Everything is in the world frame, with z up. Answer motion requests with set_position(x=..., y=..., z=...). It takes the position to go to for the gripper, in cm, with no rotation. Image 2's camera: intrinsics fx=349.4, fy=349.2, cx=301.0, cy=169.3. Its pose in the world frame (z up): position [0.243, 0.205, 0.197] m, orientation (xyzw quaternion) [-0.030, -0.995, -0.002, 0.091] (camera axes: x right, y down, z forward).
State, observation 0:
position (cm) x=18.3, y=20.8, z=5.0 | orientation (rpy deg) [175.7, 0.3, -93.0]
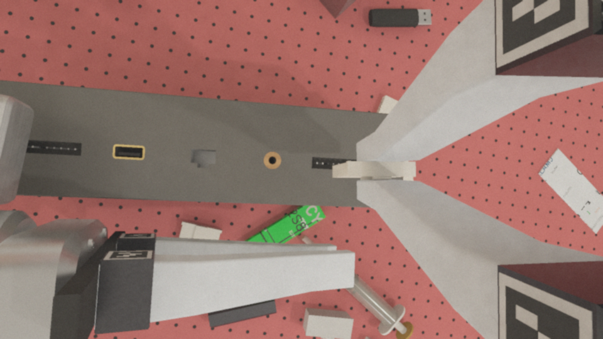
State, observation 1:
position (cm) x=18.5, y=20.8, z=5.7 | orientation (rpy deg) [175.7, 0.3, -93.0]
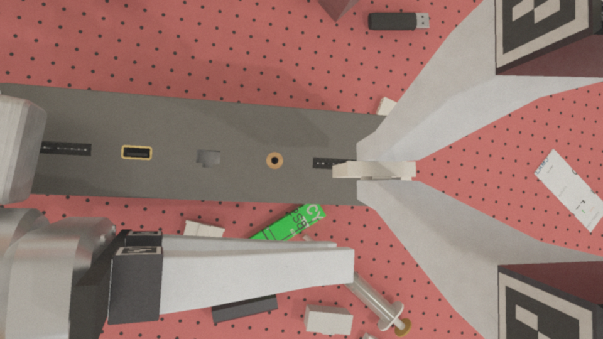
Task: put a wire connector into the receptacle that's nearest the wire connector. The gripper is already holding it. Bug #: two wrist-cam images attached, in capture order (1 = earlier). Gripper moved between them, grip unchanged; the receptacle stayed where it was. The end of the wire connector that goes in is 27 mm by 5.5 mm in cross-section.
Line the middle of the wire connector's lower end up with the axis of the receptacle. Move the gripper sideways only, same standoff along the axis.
set_position(x=18.8, y=20.4, z=5.7)
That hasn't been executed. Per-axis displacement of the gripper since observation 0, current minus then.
x=0.2, y=0.0, z=0.7
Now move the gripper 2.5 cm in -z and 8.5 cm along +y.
set_position(x=18.5, y=29.3, z=3.2)
